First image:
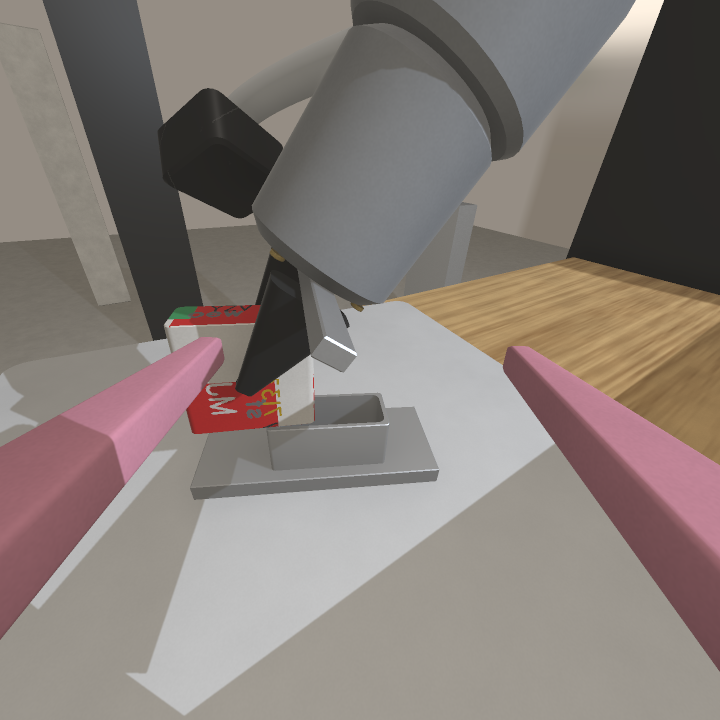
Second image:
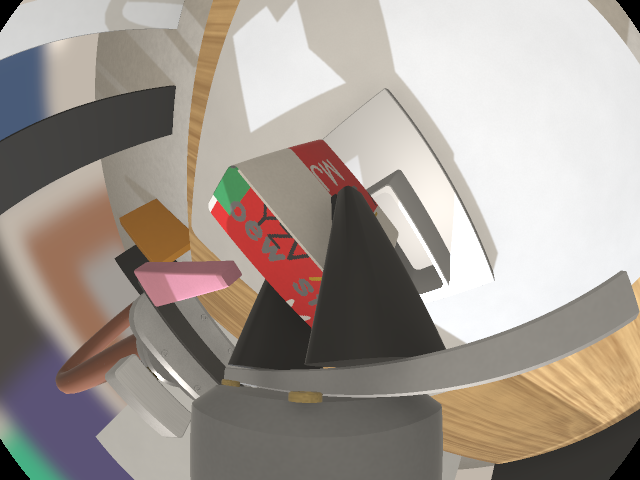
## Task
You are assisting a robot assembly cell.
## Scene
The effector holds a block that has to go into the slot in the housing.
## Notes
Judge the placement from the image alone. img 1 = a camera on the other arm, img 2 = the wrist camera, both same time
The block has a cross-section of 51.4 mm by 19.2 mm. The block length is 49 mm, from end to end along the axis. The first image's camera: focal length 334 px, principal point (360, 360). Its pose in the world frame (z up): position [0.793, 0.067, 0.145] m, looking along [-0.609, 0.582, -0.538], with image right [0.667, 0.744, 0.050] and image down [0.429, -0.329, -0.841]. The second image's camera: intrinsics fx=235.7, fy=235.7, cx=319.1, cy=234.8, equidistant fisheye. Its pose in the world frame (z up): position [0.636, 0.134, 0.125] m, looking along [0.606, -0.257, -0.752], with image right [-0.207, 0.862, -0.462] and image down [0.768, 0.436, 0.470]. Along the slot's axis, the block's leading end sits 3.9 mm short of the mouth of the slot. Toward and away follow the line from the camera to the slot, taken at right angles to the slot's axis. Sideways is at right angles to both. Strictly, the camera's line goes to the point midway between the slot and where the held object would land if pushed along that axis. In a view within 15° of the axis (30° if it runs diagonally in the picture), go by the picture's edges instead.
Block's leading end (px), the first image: (256, 415)
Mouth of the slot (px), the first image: (328, 409)
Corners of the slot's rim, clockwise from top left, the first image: (274, 398), (377, 394), (385, 421), (270, 427)
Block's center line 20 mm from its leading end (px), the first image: (251, 377)
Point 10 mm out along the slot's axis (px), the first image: (328, 393)
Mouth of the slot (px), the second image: (400, 250)
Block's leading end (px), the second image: (345, 198)
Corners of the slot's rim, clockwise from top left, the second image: (350, 212), (387, 189), (445, 286), (408, 298)
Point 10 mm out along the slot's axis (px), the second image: (396, 263)
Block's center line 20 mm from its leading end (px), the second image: (326, 217)
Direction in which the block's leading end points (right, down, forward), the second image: [0.42, -0.45, 0.78]
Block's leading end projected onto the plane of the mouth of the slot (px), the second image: (349, 195)
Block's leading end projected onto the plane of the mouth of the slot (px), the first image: (257, 421)
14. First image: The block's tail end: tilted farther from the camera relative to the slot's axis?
Yes
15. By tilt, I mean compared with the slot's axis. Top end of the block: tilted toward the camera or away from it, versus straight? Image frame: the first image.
Away
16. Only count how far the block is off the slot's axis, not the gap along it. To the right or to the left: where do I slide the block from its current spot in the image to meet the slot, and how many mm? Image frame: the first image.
To the right, 33.0 mm
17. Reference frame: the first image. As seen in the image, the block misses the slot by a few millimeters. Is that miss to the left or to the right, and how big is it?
To the left, 33.0 mm
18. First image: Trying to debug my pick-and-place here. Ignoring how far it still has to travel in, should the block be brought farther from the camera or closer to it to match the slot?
Farther
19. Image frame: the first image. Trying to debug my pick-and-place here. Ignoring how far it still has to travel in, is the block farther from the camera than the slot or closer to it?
Closer
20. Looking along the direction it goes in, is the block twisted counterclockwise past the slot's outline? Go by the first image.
Yes.
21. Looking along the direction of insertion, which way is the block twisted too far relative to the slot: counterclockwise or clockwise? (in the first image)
counterclockwise
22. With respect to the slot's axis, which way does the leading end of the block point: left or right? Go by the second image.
Left
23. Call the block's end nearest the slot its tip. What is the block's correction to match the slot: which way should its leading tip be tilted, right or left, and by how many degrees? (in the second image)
Right, 2 degrees
